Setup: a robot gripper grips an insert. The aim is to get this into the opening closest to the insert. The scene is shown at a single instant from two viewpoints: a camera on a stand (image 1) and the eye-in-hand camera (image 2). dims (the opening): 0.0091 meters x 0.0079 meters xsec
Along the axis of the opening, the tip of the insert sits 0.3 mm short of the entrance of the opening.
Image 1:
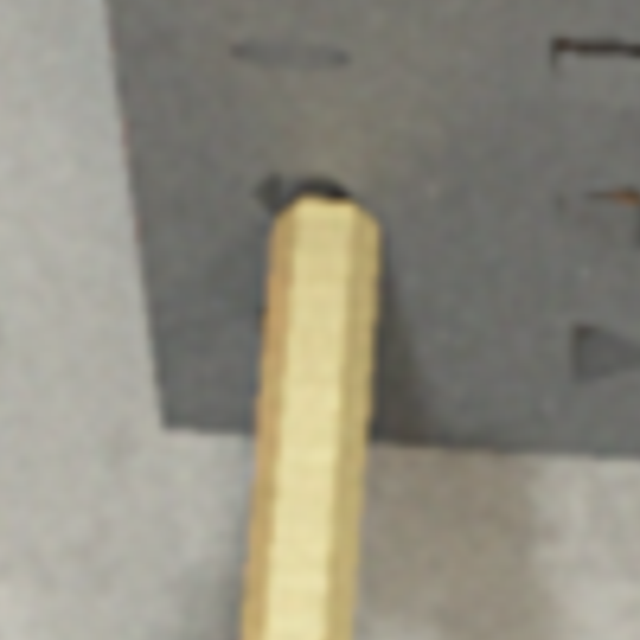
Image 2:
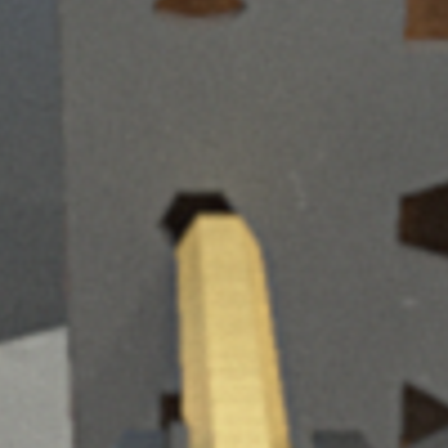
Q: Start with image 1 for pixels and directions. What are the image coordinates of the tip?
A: [327, 218]

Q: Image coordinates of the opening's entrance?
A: [302, 201]

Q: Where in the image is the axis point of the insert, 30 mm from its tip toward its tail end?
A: [302, 554]

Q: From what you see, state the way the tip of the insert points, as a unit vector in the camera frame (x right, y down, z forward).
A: [0.06, -0.86, 0.51]

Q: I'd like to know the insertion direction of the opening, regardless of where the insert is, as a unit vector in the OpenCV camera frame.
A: [0.09, -0.83, 0.55]

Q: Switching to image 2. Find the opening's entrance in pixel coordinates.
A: [199, 228]

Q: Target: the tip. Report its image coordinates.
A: [218, 247]

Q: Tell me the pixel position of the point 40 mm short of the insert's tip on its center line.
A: [236, 435]

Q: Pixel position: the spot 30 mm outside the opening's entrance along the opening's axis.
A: [200, 345]

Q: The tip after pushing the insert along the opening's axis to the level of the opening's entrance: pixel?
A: [218, 246]

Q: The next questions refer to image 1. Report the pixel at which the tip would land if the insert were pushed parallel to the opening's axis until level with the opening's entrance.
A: [327, 215]

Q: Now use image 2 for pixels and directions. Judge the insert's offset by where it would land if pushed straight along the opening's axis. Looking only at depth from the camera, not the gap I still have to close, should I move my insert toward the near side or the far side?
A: Toward the near side.

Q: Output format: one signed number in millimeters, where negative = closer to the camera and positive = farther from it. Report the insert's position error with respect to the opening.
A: 2.1

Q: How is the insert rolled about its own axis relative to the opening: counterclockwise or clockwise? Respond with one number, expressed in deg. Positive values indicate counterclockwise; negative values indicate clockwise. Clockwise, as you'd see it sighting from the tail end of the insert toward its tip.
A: -1

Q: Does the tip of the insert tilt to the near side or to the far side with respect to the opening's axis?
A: Near side

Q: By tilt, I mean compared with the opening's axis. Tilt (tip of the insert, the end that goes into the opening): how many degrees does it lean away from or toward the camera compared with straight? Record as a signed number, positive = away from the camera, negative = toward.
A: -2°

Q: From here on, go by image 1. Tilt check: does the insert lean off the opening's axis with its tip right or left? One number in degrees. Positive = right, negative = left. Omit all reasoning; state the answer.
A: -2

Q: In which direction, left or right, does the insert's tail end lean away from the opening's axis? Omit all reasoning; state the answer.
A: Right
